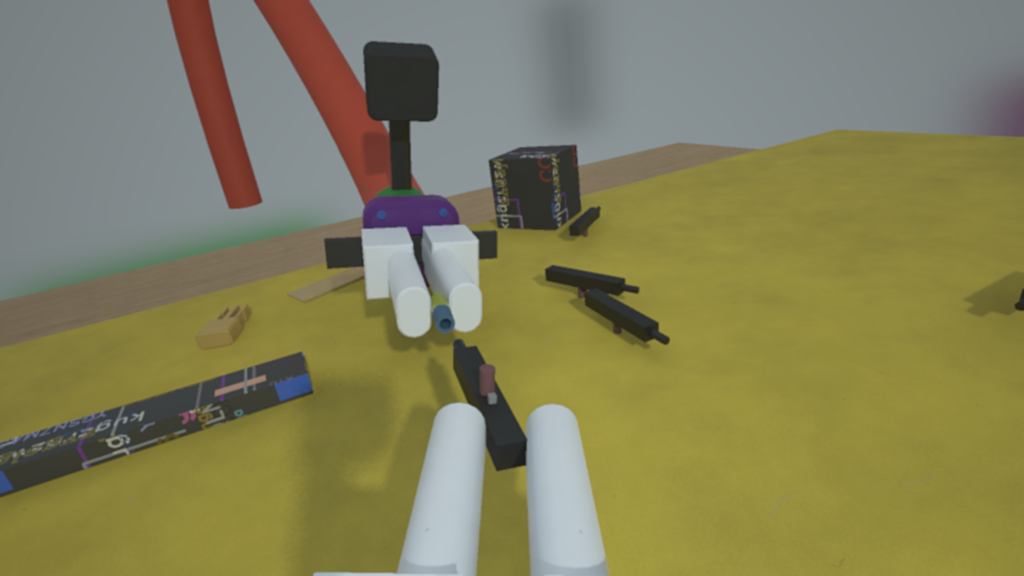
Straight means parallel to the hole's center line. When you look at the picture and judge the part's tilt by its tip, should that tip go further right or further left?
The tip should go further right.
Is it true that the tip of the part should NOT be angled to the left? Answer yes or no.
yes
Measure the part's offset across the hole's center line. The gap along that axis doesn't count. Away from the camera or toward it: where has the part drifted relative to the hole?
Away from it
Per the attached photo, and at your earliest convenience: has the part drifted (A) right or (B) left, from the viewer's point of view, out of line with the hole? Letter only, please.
A
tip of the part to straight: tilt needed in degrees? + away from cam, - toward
+4°
